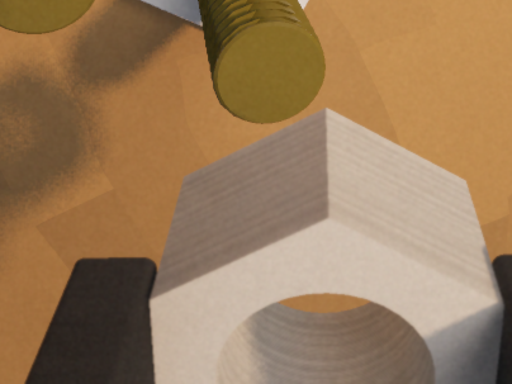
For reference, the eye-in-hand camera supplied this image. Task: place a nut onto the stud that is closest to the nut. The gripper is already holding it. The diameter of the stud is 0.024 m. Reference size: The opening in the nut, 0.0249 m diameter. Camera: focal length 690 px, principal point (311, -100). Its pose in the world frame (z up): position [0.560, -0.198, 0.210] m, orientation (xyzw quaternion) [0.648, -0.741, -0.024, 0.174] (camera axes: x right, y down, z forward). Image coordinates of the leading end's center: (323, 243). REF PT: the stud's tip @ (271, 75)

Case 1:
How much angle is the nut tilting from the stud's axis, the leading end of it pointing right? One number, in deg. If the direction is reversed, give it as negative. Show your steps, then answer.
Leading end at (323, 243)
20 mm back along its center line: (325, 377)
If it were straight, that would be at (365, 371)
The difference has a component of 40.8 px left
At about 8.94 px/mm, that's 40.8 / 8.94 = 4.6 mm
Its back end leans asin(4.6 / 20) = 13° that way, so its leading end points right
=> 13
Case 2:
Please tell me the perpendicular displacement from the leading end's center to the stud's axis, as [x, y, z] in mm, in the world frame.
[1.2, -0.6, 0.0]
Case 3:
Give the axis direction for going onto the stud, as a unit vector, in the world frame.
[0.00, 0.00, -1.00]
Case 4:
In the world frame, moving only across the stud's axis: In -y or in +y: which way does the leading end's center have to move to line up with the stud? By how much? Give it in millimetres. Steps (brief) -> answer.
Move right ≈ 0.8 mm, along [0.17, -0.99, 0.00]
Move away from the camera ≈ -1.1 mm, along [-0.99, -0.17, 0.00]
y: 0.8 × -0.99 + -1.1 × -0.17 = -0.6 mm
=> 0.6 mm -y
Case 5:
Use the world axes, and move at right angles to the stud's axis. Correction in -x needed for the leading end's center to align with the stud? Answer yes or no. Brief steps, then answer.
Move right ≈ 0.8 mm, along [0.17, -0.99, 0.00]
Move away from the camera ≈ -1.1 mm, along [-0.99, -0.17, 0.00]
x: 0.8 × 0.17 + -1.1 × -0.99 = 1.2 mm
=> no
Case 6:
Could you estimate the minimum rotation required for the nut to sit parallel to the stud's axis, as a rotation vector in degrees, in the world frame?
[13, 0, 0]
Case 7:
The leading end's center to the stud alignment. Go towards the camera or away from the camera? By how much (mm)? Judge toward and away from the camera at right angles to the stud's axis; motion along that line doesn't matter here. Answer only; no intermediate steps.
1.1 mm towards
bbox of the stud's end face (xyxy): [217, 26, 322, 122]
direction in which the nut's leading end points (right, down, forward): [0.01, -0.28, 0.96]
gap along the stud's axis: 45.2 mm
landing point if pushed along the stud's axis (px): (269, 81)
